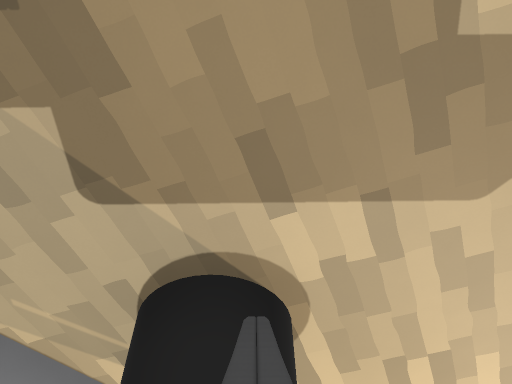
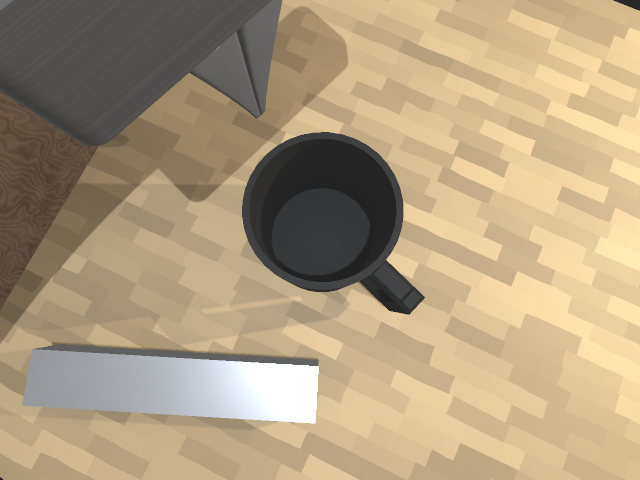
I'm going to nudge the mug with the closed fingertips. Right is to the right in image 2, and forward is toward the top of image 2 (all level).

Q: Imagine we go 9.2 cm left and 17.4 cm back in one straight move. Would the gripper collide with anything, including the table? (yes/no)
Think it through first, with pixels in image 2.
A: Path of the gripper's tip: (258, 113) to (75, 420)
Height above the table: 5.2 cm to 5.2 cm
Nothing is in the way.
Answer: no
